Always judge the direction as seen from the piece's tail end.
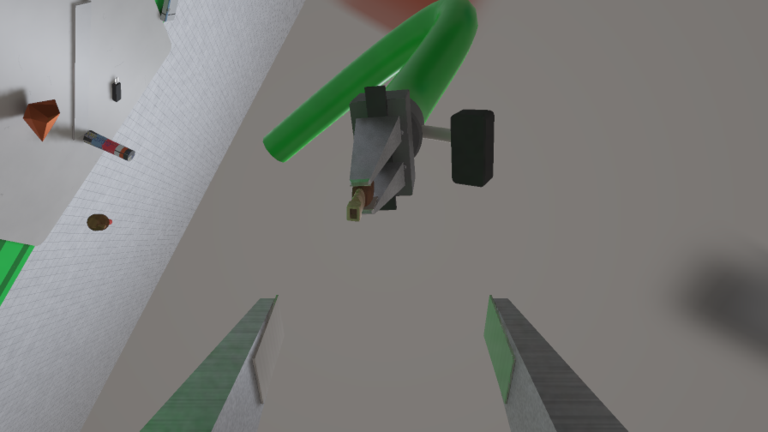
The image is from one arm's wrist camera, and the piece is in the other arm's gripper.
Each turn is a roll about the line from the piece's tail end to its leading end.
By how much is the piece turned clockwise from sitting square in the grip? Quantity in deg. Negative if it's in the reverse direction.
-8
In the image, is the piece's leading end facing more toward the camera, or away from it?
Toward
